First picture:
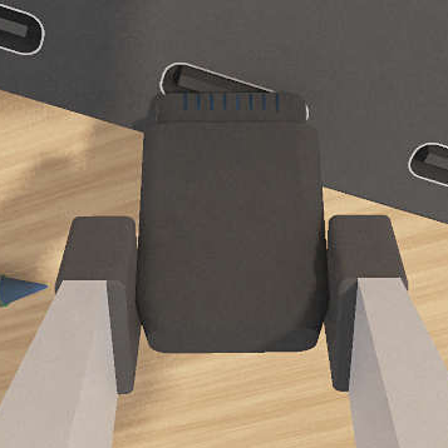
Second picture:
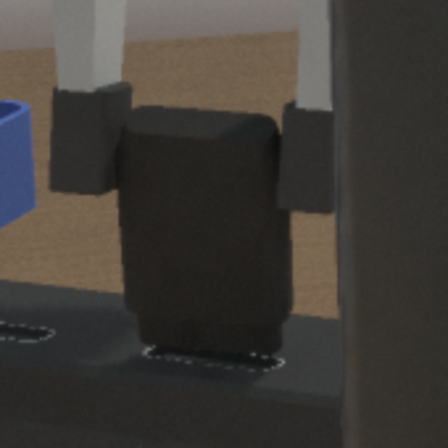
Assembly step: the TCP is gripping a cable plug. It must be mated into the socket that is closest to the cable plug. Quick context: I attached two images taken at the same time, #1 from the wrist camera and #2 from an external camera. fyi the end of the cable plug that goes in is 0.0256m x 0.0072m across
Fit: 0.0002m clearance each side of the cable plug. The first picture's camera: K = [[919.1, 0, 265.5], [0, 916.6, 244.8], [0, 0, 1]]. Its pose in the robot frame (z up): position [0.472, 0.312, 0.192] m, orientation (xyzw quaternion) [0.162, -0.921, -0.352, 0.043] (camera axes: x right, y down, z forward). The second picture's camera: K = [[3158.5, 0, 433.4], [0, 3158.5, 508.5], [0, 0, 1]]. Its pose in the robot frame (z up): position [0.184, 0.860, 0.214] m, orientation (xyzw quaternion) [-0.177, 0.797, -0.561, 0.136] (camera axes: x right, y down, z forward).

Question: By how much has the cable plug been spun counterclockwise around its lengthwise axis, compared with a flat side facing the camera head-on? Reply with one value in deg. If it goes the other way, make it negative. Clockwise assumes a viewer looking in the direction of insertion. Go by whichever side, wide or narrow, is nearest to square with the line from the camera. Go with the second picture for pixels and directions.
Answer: -13
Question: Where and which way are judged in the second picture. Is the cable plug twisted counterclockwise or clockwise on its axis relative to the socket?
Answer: Counterclockwise
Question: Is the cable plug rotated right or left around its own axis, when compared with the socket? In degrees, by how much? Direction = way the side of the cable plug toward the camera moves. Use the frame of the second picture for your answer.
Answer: 18 degrees right
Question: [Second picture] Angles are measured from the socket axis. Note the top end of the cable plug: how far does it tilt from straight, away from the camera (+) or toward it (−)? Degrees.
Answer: -19°
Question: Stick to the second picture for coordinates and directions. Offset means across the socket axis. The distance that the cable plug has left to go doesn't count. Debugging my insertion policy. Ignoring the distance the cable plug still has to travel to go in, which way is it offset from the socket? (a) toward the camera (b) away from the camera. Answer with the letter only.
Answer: b
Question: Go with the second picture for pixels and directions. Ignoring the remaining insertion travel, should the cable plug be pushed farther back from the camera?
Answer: No.
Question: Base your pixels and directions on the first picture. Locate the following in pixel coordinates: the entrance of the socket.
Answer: [235, 99]
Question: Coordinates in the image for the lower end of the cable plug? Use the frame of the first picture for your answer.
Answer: [231, 105]
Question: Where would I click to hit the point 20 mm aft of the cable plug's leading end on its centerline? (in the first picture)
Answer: [232, 203]
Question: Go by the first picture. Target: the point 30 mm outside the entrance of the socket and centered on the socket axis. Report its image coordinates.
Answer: [223, 207]
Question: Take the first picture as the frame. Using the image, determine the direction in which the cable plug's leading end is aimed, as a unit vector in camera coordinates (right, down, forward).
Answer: [-0.02, -0.87, 0.50]
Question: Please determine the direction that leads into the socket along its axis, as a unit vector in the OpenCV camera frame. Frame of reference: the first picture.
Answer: [0.03, -0.66, 0.75]
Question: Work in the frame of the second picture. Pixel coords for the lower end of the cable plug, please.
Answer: [211, 339]
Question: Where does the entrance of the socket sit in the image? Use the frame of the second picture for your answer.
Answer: [213, 357]
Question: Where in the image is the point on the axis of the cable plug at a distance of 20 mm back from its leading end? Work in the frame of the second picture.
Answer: [206, 244]
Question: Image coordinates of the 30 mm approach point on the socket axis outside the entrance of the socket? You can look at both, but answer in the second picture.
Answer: [206, 191]
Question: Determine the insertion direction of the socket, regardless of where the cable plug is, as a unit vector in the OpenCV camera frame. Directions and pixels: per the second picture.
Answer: [0.02, 0.94, 0.33]
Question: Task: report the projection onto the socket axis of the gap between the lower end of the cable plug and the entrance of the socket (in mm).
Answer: 3.0
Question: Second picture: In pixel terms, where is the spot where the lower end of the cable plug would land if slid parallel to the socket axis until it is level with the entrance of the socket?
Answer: [211, 356]
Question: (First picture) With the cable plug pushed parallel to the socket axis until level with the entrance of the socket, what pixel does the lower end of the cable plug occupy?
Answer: [232, 95]
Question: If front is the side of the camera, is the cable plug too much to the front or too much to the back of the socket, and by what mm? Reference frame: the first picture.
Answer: Too much to the front, 0.8 mm.
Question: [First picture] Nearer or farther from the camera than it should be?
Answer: nearer
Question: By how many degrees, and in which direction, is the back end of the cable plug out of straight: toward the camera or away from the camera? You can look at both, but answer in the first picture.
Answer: 18°, away from the camera
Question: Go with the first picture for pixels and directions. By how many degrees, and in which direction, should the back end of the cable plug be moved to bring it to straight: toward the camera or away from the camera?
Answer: 18°, toward the camera
